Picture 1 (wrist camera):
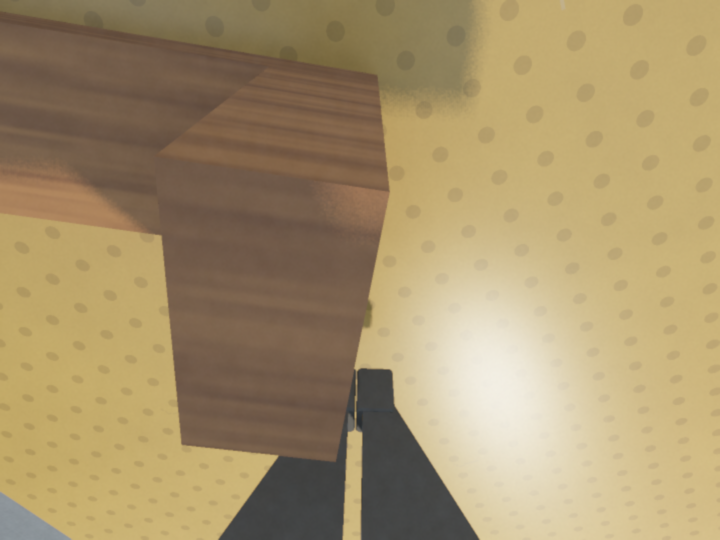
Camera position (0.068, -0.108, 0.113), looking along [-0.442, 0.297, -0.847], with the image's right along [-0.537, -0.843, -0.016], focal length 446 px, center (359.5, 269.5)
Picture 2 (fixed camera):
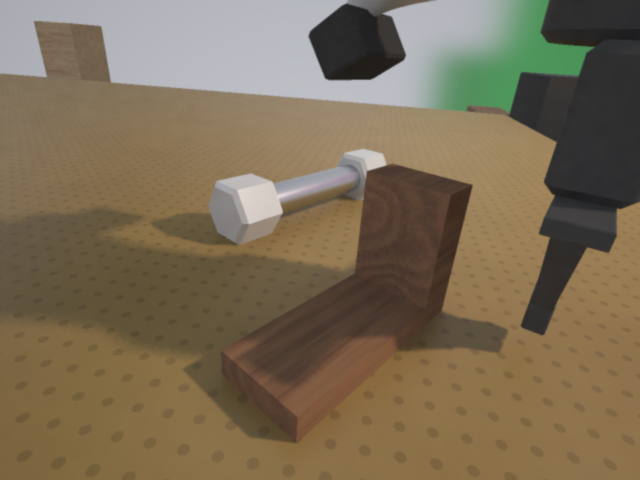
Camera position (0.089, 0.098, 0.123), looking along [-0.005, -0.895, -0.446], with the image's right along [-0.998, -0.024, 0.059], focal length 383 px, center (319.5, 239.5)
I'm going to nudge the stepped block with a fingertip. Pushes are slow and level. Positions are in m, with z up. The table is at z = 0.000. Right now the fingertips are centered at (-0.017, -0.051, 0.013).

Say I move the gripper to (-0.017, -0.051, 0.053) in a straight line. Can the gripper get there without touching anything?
Yes
